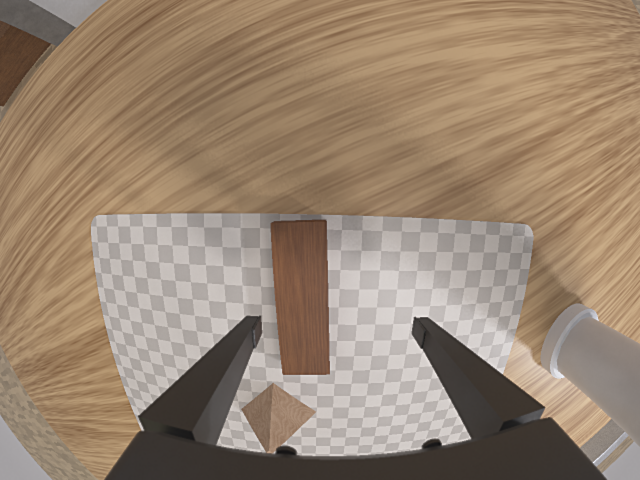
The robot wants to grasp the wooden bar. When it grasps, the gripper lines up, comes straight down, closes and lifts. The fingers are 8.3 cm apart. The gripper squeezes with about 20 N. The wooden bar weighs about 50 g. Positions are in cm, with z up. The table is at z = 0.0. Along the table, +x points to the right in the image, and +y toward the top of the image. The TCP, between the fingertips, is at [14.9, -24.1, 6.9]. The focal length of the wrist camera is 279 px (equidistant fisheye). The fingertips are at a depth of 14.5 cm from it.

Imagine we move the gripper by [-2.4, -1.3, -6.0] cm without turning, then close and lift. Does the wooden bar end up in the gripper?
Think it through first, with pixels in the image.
Open fingertips: [248, 304] and [357, 307]
Their height above the table: 1.0 cm
Way in: clear.
The fingers overlap it by 0.8 cm from their tips.
Width at the pads: 3.8 cm
Once gripped, the pads press on it head-on.
Weight: about 50 g
Center of mass: [302, 302], 0.3 cm horizontally from the middle of where it's gripped
The pads can hold that.
Answer: Yes

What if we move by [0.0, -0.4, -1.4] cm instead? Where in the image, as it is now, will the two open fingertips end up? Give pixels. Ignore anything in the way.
[267, 320] and [405, 321]

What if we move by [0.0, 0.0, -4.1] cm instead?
[274, 298] and [394, 299]

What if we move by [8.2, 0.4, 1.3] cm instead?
[418, 325] and [537, 313]

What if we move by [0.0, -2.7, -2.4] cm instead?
[272, 344] and [397, 345]

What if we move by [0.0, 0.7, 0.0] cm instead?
[261, 313] and [413, 314]

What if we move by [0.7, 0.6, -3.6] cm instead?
[282, 293] and [407, 294]

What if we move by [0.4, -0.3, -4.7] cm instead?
[281, 298] and [397, 299]
